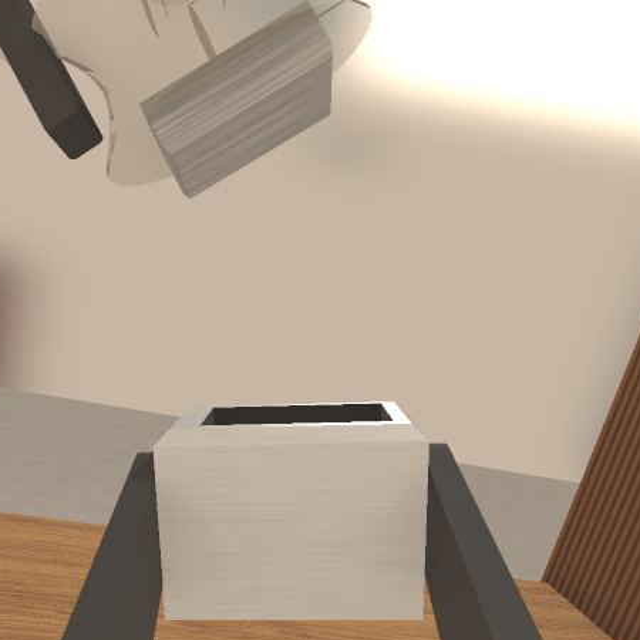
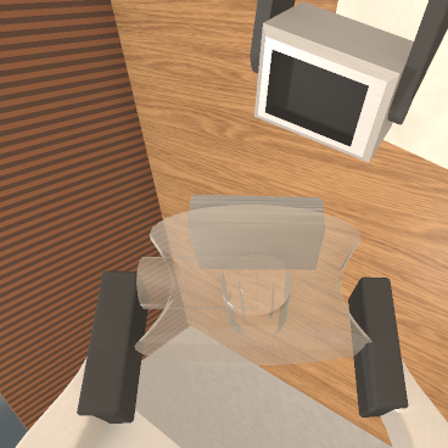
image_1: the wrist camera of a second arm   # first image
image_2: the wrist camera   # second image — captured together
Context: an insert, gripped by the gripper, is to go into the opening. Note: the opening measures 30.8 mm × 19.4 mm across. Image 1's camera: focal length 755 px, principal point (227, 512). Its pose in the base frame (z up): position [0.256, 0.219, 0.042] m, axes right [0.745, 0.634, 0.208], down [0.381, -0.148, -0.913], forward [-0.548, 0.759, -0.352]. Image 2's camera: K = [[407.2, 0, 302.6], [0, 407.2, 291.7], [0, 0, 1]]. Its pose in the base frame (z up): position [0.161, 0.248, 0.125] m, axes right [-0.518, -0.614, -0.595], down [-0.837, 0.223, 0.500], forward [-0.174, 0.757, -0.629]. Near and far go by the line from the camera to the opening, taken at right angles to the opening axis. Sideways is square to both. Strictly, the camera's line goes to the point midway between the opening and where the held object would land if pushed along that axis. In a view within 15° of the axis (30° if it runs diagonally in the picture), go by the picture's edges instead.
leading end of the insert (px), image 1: (255, 133)
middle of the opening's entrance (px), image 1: (295, 413)
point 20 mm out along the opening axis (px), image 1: (294, 292)
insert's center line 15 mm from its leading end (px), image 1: (214, 57)
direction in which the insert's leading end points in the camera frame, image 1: [0.47, 0.88, -0.04]
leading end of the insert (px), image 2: (258, 218)
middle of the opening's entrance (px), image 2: (313, 100)
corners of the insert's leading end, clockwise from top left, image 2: (194, 194), (319, 197), (311, 238), (204, 236)
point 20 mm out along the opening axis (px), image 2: (285, 126)
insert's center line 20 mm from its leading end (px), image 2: (257, 289)
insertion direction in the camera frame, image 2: [0.39, -0.66, 0.64]
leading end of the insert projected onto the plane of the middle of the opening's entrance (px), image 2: (323, 140)
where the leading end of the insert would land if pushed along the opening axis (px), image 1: (263, 405)
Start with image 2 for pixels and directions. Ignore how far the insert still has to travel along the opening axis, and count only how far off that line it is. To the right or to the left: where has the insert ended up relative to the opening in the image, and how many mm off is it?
To the right, 10.7 mm
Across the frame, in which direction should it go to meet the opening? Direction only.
left
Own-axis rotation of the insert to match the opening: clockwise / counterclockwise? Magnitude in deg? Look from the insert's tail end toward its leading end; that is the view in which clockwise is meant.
3 degrees clockwise
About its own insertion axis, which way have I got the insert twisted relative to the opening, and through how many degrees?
Counterclockwise, through 3 degrees.
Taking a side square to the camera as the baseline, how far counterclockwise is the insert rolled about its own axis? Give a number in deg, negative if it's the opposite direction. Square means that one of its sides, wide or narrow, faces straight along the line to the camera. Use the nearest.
+1
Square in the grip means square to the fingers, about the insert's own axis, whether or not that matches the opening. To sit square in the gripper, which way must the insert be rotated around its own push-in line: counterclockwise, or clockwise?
It must be rotated clockwise, by 3 degrees.
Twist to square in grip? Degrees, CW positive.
+3°
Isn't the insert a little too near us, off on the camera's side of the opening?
No
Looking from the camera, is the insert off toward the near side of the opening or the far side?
Far side
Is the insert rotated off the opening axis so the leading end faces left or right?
left
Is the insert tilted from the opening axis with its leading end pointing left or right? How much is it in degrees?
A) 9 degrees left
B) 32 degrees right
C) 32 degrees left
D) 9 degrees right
C
